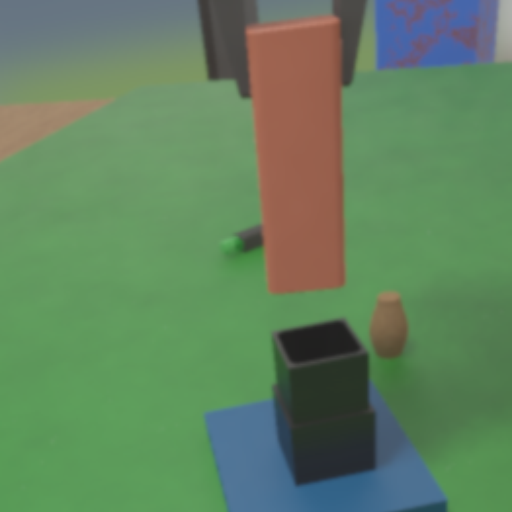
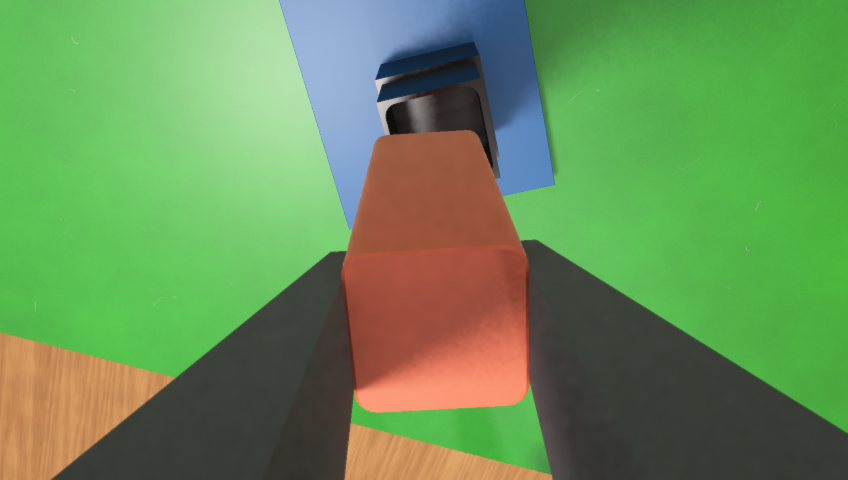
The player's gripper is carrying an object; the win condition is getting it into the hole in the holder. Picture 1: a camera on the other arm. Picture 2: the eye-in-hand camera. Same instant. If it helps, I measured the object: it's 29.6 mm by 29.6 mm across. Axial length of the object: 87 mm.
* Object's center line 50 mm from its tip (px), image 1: [297, 143]

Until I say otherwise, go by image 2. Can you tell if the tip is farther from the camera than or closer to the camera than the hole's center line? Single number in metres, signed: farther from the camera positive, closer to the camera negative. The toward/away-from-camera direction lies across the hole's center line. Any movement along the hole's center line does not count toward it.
+0.0035

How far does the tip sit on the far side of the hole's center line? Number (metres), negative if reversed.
+0.0035
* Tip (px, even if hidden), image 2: [429, 183]
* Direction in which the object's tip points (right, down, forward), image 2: [0.00, -0.36, 0.93]
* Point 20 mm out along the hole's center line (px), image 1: [315, 297]
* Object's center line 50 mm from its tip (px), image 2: [433, 249]

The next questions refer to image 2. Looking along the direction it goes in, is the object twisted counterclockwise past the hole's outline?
No.

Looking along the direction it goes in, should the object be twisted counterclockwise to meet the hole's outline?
Yes.
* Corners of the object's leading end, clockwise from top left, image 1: [267, 269], [337, 262], [345, 287], [269, 295]
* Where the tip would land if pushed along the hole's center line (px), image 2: [428, 151]
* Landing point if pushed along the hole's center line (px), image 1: [309, 346]

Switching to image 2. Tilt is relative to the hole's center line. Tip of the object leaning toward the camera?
No

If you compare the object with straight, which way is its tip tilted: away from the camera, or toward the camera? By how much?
Away from the camera, 3 degrees
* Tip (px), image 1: [304, 277]
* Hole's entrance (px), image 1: [317, 341]
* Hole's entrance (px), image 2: [440, 141]
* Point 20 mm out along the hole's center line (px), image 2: [441, 160]

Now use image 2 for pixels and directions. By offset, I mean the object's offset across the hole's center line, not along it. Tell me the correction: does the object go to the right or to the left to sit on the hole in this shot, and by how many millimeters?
To the right, 3.7 millimeters

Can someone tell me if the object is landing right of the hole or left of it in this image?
It's landing left of it.
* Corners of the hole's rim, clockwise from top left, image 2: [382, 106], [476, 83], [495, 174], [405, 194]

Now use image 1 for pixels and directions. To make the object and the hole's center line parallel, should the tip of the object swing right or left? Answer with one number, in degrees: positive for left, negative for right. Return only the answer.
-1
